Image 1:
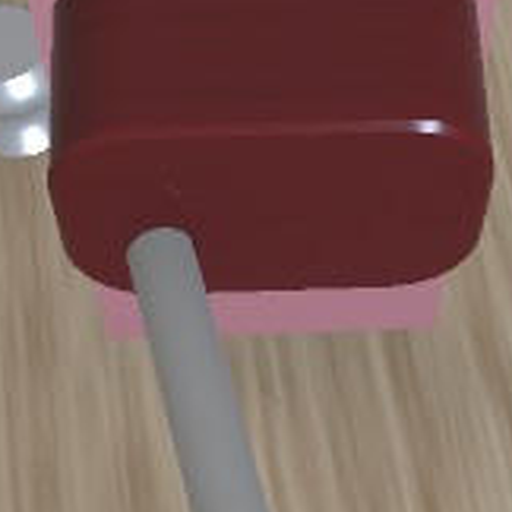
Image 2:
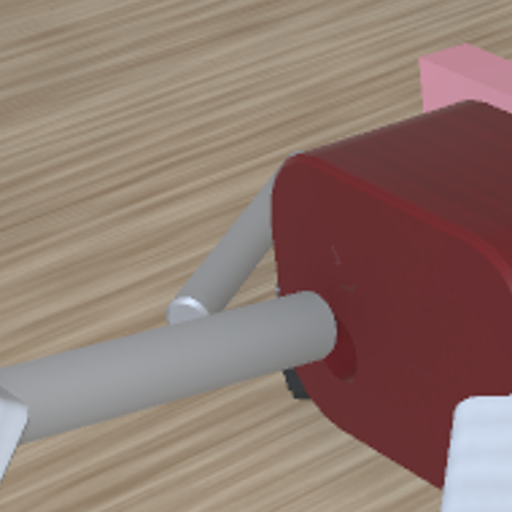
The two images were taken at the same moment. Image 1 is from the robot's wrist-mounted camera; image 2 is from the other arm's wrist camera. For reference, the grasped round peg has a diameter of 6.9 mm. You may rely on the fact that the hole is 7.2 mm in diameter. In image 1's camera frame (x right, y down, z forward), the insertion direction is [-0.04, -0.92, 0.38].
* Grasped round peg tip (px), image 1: (158, 247)
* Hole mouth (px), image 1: (163, 248)
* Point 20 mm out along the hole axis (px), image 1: (165, 420)
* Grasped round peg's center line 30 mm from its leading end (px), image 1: (221, 482)
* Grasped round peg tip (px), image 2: (316, 324)
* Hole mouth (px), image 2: (336, 347)
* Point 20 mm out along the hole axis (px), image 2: (155, 415)
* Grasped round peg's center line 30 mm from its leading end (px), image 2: (69, 390)
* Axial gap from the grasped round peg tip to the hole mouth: 0.0018 m
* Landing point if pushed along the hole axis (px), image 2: (331, 318)
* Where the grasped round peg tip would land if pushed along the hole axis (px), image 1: (158, 232)

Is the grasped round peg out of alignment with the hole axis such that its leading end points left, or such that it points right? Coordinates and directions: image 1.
Left

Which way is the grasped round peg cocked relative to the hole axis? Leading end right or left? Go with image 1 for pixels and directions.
Left

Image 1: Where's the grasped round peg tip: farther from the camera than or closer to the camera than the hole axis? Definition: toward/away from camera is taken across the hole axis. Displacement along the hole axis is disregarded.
Closer

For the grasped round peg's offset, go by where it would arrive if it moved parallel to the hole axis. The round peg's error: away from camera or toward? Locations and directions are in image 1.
Toward the camera.

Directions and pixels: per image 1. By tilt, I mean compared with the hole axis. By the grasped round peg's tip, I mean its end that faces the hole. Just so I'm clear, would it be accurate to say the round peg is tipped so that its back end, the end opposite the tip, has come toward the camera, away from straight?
Yes

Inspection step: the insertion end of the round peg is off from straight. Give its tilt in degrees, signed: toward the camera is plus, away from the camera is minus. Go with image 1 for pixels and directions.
-12°
